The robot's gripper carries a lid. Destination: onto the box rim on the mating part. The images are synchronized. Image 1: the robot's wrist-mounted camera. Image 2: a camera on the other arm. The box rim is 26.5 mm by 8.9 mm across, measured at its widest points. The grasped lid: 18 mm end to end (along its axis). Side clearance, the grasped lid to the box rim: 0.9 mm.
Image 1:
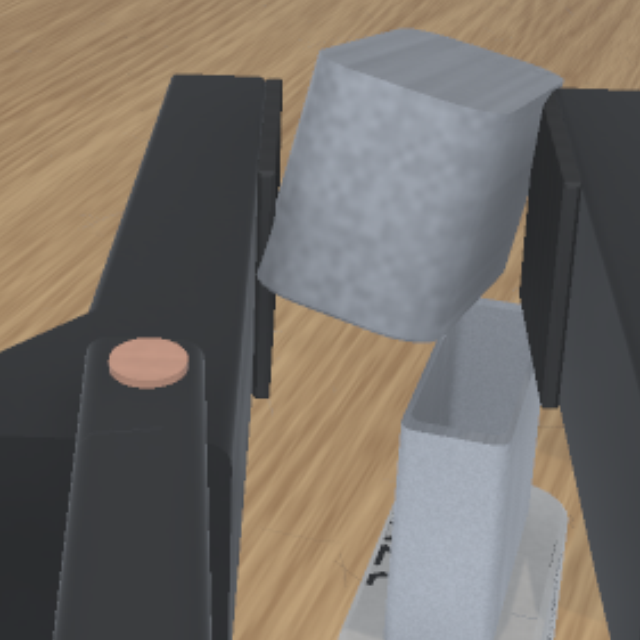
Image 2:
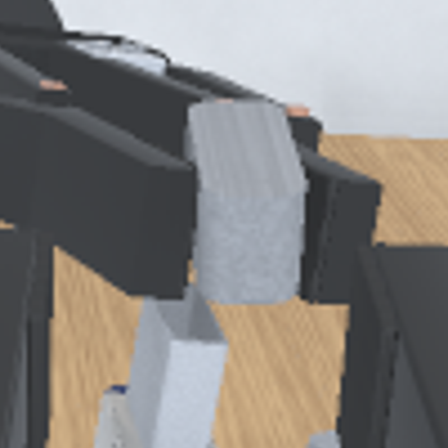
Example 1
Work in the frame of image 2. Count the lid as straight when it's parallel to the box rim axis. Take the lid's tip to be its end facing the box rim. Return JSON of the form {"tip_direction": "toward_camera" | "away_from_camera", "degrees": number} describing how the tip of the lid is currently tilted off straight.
{"tip_direction": "away_from_camera", "degrees": 13}
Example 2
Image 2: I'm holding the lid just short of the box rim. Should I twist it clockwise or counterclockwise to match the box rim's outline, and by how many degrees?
Counterclockwise, 4 degrees.
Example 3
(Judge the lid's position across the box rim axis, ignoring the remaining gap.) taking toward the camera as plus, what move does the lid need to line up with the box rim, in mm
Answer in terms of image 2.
+6.6 mm
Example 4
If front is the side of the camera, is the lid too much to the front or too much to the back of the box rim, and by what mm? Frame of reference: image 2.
Too much to the back, 6.6 mm.
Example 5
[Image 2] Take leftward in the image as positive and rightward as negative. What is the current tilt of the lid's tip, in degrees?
-7°
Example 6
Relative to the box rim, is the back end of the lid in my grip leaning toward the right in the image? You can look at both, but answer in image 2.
No
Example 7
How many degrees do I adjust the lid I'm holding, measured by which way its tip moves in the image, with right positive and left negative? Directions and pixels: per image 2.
-7°
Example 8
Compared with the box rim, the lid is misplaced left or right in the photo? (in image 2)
Right
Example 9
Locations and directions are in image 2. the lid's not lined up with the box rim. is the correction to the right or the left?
to the left
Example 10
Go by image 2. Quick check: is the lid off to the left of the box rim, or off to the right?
It's off to the right.
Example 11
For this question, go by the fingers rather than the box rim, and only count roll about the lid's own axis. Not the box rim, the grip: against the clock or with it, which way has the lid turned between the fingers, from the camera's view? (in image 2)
with
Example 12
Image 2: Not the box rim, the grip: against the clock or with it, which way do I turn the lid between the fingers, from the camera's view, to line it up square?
against
